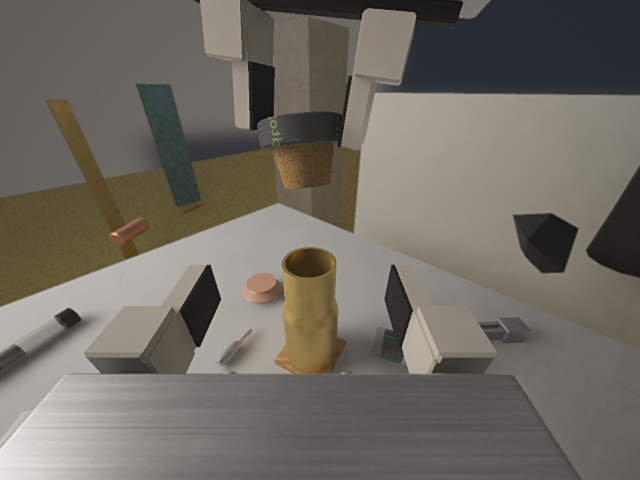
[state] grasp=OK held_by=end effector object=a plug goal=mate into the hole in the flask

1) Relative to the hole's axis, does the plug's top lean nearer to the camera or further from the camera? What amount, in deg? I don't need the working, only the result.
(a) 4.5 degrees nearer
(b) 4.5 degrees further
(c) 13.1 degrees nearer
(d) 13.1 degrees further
d
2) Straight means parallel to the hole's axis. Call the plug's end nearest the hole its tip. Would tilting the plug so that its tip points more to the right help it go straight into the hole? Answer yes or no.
no
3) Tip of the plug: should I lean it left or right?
Left.
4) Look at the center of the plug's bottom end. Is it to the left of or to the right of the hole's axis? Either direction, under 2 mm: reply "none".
none
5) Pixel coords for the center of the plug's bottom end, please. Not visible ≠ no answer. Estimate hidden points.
[307, 185]
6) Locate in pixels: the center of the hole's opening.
[309, 261]
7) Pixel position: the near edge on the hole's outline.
[309, 277]
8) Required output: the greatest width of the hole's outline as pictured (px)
48 px
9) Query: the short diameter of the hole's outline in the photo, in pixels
29 px
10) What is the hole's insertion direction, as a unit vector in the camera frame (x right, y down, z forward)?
[0.00, 0.85, 0.52]
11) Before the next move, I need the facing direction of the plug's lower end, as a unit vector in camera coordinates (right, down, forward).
[0.09, 0.94, 0.32]
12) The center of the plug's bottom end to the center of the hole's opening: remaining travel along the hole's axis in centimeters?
5.27 cm
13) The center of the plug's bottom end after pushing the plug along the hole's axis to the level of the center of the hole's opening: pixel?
[309, 261]
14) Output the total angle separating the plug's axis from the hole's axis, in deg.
13.9 degrees
